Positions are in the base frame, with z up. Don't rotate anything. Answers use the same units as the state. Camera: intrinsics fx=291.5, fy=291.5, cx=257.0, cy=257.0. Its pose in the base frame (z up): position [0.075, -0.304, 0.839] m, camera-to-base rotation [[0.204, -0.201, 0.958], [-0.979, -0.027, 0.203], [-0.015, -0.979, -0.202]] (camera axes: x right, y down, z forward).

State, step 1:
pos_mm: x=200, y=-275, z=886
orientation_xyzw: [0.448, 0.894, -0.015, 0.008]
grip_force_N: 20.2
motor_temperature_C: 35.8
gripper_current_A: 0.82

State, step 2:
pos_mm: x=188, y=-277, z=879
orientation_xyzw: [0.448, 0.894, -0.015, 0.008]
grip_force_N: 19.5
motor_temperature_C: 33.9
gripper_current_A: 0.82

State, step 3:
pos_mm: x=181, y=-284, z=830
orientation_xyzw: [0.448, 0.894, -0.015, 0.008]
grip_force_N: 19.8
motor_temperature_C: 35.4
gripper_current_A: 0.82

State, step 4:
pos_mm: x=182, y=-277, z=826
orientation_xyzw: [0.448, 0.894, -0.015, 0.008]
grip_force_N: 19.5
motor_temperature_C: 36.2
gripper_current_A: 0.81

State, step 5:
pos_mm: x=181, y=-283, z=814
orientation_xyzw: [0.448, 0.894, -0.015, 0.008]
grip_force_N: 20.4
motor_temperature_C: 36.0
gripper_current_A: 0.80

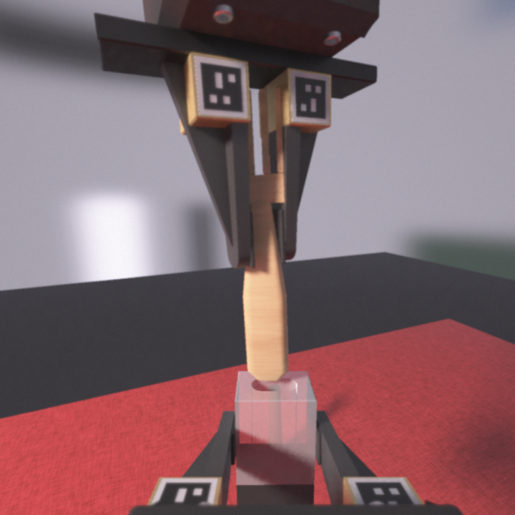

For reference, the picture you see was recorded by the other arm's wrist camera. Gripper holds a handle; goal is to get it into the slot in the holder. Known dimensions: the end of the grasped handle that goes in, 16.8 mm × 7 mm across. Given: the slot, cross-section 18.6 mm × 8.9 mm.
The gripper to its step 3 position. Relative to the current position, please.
x=0, y=-1, z=16

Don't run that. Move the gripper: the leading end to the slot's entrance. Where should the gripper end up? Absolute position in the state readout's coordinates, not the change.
x=179, y=-286, z=812

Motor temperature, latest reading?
36.0 C
